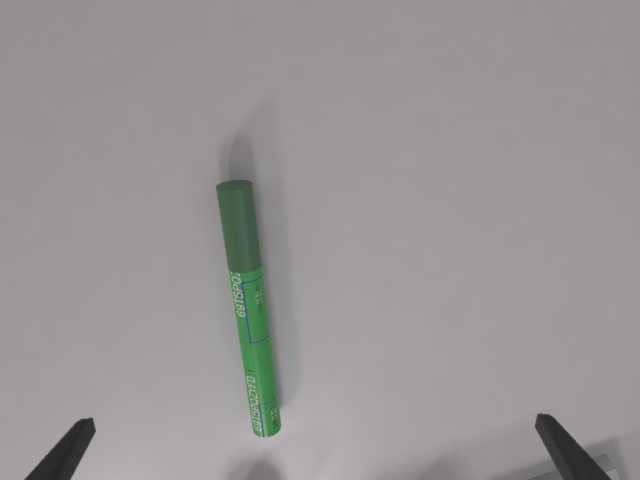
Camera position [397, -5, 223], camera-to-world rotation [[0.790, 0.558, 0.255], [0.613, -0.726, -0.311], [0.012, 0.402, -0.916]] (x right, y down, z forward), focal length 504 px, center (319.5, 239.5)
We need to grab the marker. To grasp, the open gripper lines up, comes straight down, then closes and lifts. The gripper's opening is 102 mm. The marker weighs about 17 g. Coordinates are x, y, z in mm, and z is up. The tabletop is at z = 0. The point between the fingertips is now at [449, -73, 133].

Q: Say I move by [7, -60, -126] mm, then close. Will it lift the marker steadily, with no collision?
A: Yes.

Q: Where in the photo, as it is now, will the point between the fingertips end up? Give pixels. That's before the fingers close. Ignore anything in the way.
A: [253, 317]

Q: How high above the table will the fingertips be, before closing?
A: 7 mm
